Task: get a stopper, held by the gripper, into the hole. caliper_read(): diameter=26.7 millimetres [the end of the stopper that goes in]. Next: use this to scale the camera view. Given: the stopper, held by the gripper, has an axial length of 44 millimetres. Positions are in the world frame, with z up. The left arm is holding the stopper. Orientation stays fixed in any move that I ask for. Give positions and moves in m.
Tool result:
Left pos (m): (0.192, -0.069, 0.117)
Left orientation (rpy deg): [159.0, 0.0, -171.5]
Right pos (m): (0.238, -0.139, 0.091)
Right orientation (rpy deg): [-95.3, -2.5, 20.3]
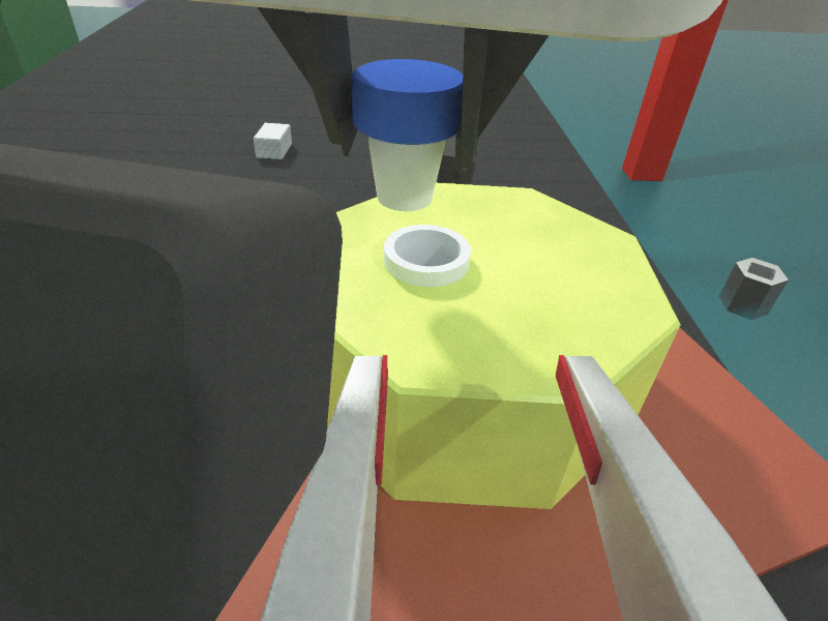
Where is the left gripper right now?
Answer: (0.192, -0.069, 0.117)
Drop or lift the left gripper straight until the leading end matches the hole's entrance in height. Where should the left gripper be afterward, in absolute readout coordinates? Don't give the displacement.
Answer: (0.192, -0.069, 0.094)
